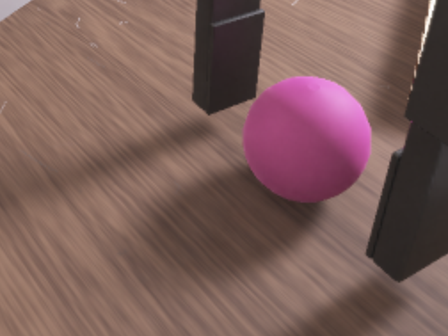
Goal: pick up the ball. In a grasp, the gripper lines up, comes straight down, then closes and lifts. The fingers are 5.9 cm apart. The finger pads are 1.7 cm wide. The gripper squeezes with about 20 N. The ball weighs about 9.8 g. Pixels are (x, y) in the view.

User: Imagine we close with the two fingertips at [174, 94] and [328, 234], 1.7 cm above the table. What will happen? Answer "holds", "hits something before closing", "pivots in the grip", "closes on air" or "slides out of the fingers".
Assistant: slides out of the fingers
